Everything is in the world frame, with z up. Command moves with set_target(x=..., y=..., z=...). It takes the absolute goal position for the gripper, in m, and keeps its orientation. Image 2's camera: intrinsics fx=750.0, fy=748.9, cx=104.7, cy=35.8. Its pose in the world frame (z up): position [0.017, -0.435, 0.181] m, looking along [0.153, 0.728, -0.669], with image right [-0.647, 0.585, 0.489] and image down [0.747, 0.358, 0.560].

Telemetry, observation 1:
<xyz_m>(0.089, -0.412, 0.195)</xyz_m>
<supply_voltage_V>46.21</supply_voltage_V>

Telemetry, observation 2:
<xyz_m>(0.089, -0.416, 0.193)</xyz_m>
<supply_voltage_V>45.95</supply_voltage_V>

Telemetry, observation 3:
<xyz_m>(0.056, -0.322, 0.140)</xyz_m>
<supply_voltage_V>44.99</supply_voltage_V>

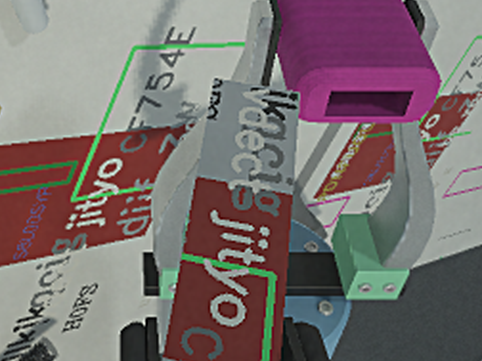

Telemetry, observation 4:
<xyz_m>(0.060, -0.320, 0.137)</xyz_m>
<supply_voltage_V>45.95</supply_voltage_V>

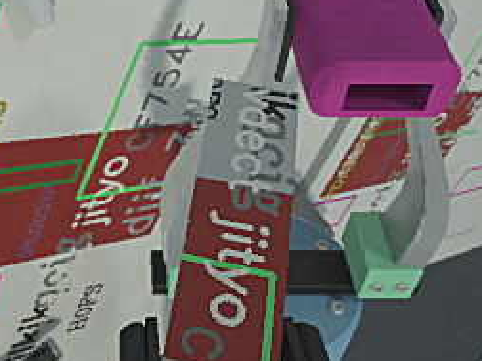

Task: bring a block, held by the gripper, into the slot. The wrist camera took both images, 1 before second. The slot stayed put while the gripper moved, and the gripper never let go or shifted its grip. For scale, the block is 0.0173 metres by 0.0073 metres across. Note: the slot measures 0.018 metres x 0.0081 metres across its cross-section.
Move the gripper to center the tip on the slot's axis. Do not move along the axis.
set_target(x=0.044, y=-0.299, z=0.152)
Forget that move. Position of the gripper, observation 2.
(0.089, -0.416, 0.193)
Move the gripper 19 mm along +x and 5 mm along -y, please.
set_target(x=0.079, y=-0.325, z=0.137)
